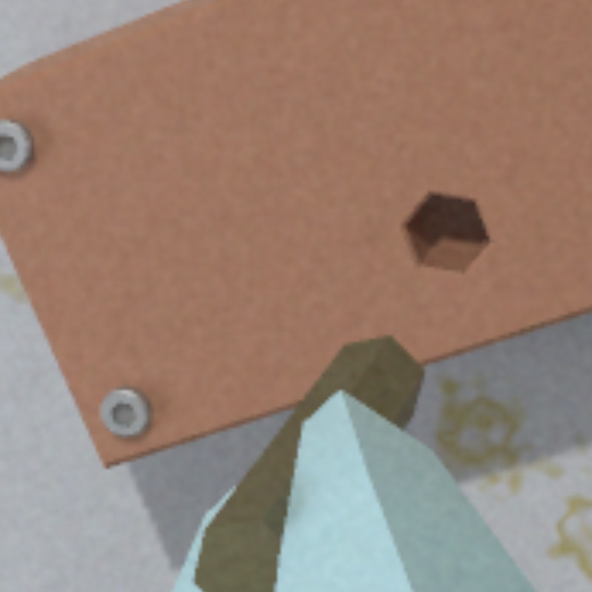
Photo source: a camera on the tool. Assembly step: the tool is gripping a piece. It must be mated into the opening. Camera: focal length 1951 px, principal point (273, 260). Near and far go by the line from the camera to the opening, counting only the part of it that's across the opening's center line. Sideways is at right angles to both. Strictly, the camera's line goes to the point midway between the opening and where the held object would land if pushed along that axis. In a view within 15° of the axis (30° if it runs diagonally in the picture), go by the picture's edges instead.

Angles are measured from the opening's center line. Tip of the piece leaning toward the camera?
Yes
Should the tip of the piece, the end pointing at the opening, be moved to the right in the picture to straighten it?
No
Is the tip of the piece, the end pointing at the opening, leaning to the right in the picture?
Yes
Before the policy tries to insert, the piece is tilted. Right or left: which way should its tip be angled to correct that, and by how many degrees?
Left, 3.0 degrees
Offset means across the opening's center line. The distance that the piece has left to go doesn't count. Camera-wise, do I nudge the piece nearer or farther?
farther
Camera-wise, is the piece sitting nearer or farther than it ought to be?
nearer
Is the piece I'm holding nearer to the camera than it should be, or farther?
It's nearer than it should be.
